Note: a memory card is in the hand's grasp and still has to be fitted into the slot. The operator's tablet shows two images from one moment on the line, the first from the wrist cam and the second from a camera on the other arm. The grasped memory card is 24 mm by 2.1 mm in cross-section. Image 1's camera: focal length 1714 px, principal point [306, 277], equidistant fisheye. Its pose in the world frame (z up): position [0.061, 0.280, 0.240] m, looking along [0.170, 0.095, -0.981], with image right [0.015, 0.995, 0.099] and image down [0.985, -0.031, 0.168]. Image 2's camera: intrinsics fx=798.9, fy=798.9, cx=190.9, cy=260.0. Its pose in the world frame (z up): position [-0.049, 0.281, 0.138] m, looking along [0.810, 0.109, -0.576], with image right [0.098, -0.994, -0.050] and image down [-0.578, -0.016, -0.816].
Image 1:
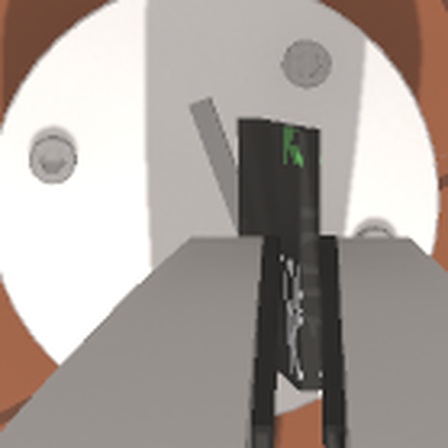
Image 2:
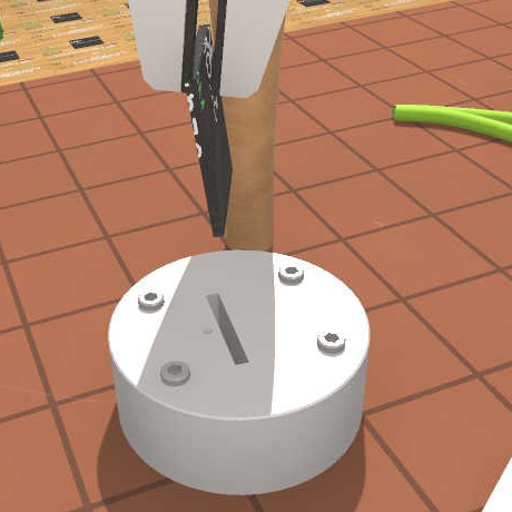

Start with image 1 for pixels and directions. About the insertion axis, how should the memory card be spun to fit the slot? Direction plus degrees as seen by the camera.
CCW 20.0°

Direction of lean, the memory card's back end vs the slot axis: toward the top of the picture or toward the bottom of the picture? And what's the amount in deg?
up, 2.4°

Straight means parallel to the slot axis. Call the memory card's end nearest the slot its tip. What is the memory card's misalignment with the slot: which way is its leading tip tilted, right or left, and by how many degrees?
Left, 6.5 degrees

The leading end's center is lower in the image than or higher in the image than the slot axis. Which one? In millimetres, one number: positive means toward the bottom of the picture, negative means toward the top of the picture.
0.0
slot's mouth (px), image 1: [233, 192]
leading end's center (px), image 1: [247, 227]
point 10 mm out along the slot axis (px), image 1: [238, 201]
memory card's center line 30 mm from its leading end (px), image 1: [305, 259]
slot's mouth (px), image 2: [226, 327]
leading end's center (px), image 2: [223, 201]
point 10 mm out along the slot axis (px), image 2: [225, 291]
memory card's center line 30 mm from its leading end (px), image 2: [199, 60]
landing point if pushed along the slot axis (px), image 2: [227, 327]
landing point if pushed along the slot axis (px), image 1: [231, 192]
